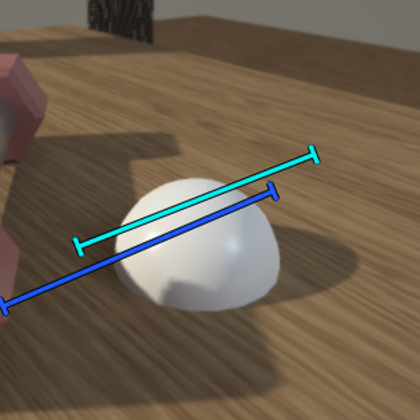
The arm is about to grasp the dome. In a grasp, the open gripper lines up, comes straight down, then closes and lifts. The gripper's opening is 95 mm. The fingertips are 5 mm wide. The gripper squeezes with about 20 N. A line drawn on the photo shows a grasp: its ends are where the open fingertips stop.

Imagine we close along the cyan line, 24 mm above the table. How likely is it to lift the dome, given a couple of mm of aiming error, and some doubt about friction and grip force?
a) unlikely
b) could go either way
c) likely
a
